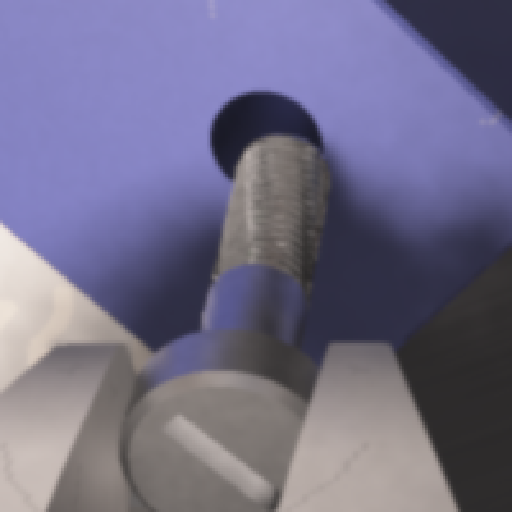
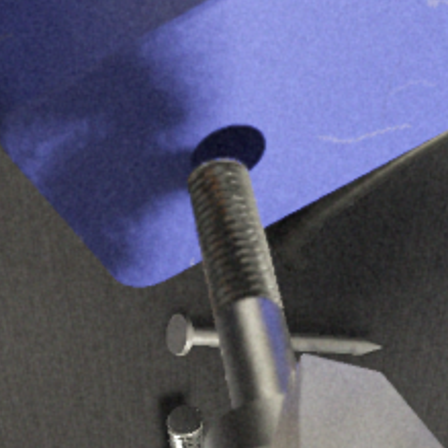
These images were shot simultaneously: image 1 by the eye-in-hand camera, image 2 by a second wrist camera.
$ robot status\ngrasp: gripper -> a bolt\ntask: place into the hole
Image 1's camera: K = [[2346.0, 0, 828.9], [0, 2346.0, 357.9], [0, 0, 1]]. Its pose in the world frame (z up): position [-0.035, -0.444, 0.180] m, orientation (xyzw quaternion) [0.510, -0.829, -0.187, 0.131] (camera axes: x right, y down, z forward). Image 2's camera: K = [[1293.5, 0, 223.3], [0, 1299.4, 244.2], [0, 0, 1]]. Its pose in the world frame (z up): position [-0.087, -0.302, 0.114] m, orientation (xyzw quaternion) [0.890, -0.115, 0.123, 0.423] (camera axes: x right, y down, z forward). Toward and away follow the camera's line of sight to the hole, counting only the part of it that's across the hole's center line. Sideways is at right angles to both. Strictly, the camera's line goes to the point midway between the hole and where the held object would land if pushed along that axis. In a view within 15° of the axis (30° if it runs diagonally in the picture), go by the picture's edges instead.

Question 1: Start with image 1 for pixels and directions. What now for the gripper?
Tilt the bolt's back end 7° left and 5° towards the camera, pivoting on its tip. Shift the bolt 1.8 mm left. Then push it straight in.
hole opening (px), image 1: (266, 143)
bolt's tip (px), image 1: (284, 171)
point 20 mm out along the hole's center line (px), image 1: (201, 268)
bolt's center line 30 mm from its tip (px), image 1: (230, 444)
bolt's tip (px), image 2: (217, 178)
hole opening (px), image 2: (228, 154)
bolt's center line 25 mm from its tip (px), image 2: (270, 409)
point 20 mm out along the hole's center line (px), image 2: (305, 319)
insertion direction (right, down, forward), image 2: [-0.32, -0.73, 0.61]
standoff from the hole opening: 1.9 mm
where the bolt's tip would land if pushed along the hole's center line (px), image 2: (211, 164)
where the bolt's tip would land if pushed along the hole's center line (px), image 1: (290, 161)
